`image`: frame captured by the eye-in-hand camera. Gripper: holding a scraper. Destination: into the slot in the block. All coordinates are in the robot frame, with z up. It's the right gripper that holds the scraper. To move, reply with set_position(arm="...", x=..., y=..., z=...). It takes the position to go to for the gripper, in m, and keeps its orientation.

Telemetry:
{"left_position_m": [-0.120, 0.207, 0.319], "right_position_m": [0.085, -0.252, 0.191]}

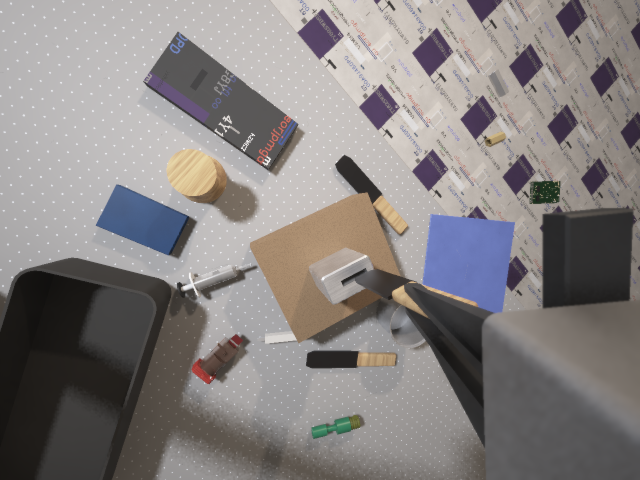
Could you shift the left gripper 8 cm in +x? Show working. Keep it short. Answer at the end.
Now at [-0.120, 0.207, 0.319]
Move by [0.080, 0.000, 0.000]
x: -0.120 + 0.080 = -0.040
y: 0.207 + 0.000 = 0.207
z: 0.319 + 0.000 = 0.319
Answer: set_position(arm="left", x=-0.040, y=0.207, z=0.319)
